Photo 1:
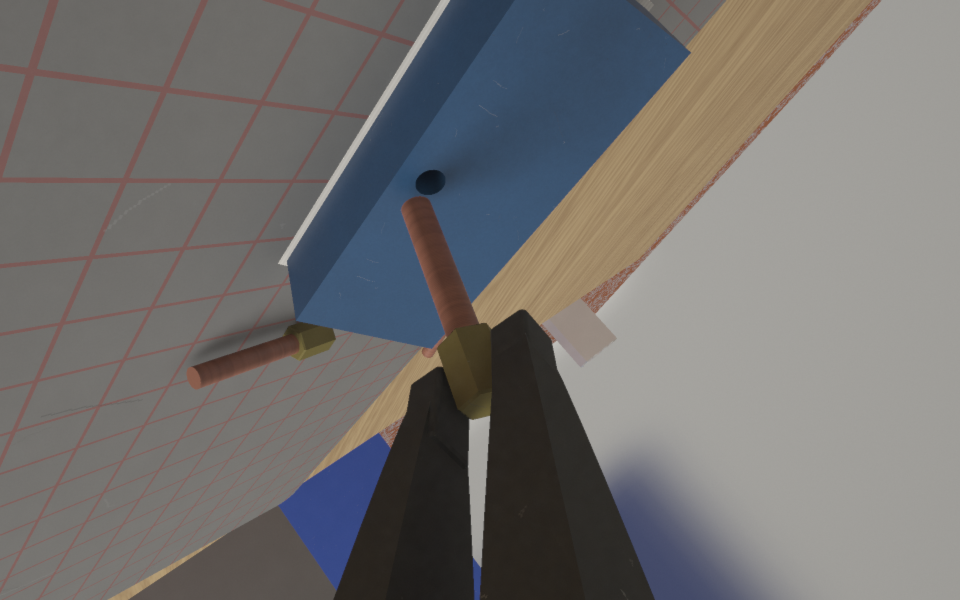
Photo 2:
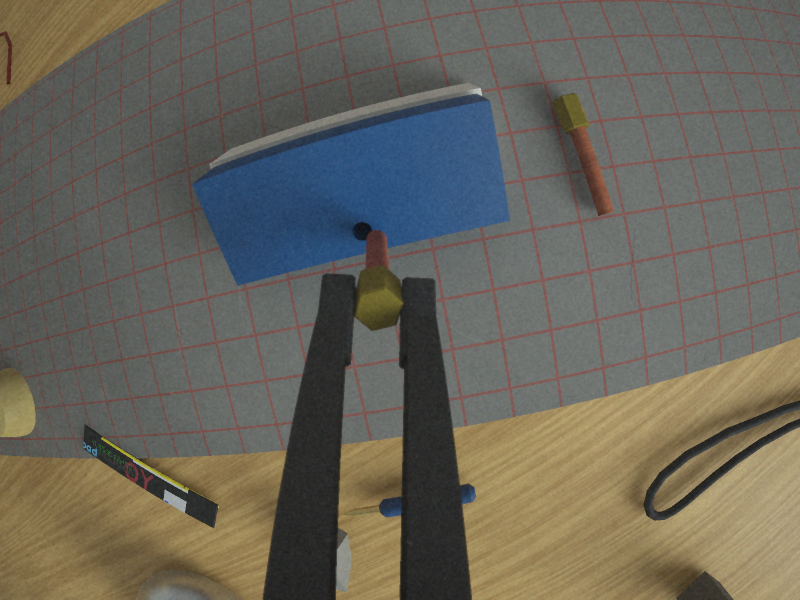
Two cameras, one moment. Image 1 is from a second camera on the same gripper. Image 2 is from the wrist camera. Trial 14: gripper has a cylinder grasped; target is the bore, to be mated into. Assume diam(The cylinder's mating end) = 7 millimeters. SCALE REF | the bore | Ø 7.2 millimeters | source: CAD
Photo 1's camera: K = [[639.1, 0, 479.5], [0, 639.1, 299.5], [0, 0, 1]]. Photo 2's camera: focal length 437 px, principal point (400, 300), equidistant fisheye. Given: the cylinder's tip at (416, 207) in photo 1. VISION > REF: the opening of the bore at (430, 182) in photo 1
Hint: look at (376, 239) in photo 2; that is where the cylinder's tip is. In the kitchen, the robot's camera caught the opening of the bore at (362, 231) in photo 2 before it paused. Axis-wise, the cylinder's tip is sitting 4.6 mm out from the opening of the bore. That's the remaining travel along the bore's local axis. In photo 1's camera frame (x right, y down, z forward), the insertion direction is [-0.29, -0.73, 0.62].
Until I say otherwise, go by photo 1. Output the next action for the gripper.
Swing the cylinder's back end 6° closer to the camera, pivoting on its leading end. Shift the cylinder 5.1 mm right and 1.4 mm closer to the camera. Then slide it straight in.
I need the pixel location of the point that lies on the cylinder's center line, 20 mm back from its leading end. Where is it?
(441, 274)
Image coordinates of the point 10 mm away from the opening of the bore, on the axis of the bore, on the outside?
(441, 210)
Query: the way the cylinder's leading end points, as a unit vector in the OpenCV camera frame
[-0.32, -0.78, 0.54]
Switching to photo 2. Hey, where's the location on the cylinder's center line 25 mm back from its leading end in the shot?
(377, 267)
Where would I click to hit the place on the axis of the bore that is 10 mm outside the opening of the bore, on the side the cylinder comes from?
(360, 243)
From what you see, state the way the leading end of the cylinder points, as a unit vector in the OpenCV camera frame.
[-0.06, -0.46, 0.89]
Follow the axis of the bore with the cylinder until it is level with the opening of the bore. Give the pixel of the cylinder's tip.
(377, 233)
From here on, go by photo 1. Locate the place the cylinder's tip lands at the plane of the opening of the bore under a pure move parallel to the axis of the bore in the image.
(411, 194)
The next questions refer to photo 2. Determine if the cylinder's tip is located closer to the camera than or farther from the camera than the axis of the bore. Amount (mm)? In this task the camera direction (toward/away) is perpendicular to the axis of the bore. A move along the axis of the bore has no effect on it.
0.3 mm farther
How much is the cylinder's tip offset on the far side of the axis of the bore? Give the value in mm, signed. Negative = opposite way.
+0.3
